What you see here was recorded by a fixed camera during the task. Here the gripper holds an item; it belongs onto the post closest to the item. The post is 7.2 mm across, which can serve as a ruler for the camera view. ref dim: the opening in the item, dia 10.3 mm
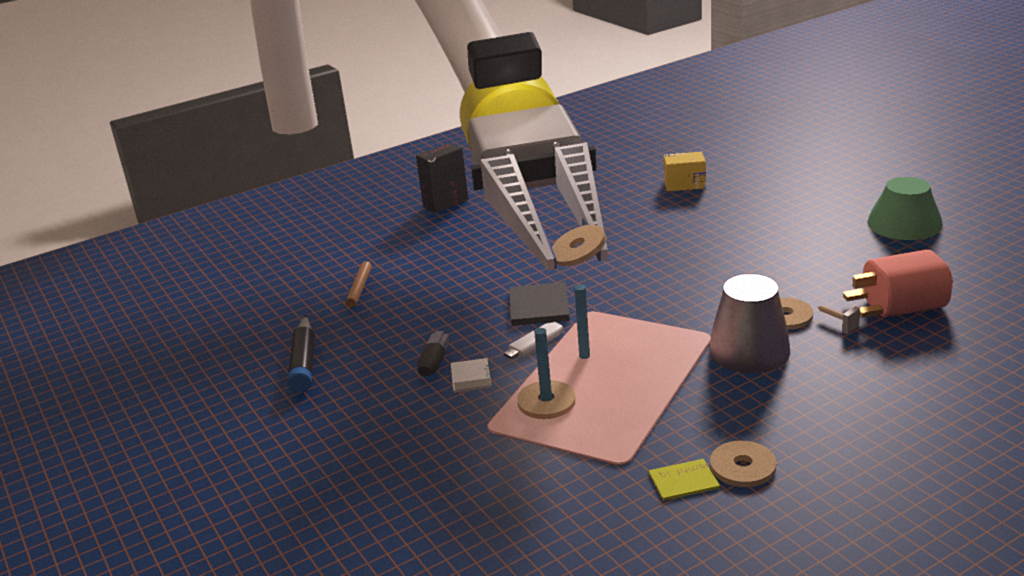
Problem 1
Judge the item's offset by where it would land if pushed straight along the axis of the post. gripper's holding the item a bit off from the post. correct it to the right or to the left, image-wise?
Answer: to the left
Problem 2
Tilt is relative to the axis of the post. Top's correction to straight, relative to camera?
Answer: 4° away from the camera.
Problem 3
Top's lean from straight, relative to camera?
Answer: 4° toward the camera.
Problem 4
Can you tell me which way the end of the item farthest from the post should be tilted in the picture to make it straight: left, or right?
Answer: Right
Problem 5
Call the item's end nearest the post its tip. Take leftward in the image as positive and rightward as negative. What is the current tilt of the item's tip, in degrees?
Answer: -20°
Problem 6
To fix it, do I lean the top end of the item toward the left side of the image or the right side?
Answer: Right side
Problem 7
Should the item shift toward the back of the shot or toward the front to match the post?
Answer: Toward the back
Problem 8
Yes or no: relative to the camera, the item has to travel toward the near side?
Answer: No
